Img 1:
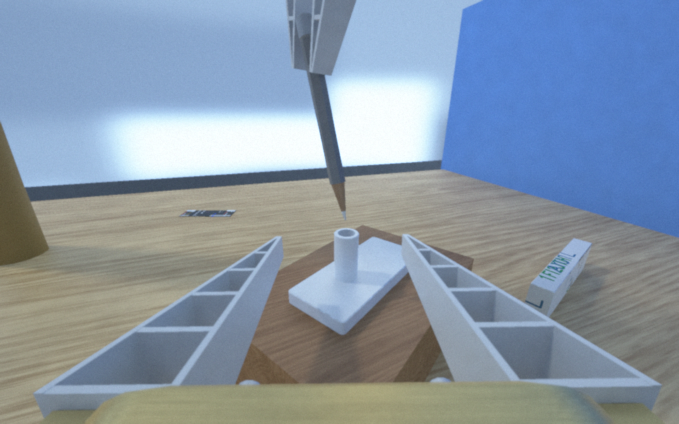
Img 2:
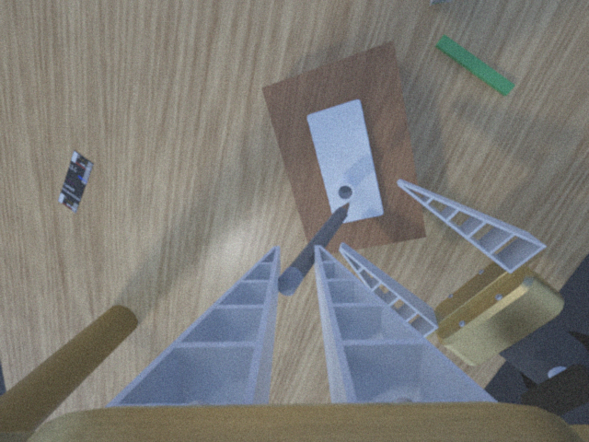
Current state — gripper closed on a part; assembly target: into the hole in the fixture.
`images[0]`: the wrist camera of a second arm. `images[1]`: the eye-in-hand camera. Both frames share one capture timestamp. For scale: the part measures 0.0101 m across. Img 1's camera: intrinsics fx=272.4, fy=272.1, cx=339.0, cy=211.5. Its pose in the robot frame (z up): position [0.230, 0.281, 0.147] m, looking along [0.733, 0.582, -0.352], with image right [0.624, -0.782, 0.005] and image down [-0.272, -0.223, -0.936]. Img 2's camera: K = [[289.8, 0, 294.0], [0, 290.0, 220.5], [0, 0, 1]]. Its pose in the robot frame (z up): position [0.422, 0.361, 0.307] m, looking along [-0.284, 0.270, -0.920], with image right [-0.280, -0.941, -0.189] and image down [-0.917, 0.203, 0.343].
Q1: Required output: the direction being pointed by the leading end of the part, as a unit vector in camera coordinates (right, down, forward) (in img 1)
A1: [0.20, 0.96, 0.20]
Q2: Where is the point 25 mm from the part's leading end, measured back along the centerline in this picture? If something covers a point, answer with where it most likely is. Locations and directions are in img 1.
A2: [337, 181]
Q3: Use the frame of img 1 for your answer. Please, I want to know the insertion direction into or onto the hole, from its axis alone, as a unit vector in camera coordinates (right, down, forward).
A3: [0.00, 0.94, 0.35]
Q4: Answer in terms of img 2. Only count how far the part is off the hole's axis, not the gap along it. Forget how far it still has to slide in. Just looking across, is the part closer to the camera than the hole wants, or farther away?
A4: farther away
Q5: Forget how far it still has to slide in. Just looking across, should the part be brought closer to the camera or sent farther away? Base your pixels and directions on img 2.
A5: closer
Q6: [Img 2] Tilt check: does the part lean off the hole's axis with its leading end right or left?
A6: Right
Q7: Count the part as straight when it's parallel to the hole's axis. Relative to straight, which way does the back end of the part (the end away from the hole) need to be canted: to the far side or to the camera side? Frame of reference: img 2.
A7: Camera side
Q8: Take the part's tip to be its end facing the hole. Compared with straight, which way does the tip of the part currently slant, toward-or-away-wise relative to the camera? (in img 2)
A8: Toward the camera
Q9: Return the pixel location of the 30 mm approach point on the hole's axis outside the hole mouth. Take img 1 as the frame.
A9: [347, 190]
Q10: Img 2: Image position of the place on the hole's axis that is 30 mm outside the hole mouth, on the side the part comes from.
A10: [344, 202]
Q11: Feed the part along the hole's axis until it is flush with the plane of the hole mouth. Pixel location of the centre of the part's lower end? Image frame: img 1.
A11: [345, 236]
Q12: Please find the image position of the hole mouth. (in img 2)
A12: [345, 192]
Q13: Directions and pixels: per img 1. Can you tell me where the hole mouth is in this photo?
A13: [346, 233]
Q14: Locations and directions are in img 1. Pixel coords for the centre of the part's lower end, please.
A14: [345, 220]
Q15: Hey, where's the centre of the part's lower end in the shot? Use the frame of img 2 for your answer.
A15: [350, 201]
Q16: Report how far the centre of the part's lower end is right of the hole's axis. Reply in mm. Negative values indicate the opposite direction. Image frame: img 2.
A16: 4.4
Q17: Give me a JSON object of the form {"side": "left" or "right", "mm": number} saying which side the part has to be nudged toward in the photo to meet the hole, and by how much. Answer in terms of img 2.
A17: {"side": "left", "mm": 4.4}
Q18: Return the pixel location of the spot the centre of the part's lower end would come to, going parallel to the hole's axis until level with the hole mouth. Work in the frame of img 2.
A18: [350, 197]
